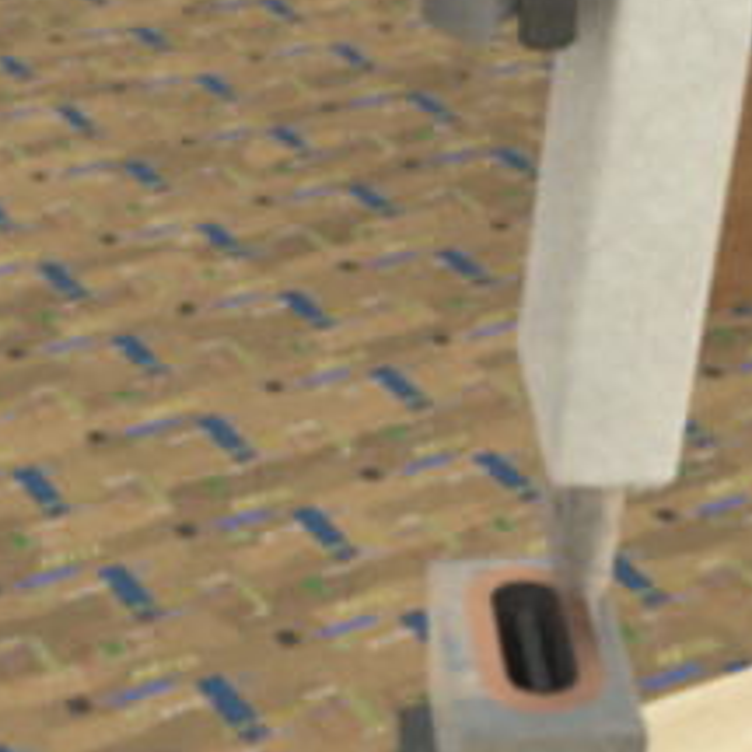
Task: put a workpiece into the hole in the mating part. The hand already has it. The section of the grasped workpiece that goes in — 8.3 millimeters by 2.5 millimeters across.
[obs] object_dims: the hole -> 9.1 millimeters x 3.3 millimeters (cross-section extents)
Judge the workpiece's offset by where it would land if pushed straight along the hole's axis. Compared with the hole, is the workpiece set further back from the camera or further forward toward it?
Further back
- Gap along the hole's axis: 1.8 mm
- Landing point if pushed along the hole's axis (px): (570, 578)
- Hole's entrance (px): (533, 636)

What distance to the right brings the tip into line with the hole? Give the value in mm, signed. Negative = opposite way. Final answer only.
-1.6

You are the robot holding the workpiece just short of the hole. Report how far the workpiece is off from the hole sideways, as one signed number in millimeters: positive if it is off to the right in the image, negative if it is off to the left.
+1.6 mm
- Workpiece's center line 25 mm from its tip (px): (648, 48)

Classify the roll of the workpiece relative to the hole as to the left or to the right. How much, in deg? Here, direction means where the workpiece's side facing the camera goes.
0.0 degrees

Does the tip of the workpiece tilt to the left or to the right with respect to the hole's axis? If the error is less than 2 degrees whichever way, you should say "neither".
Left

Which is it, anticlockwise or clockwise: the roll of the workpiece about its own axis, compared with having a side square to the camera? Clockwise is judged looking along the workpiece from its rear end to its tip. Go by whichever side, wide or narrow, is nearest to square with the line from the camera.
Anticlockwise
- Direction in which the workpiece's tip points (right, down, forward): [-0.05, 0.86, 0.52]
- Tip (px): (571, 546)
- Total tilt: 5.9 degrees
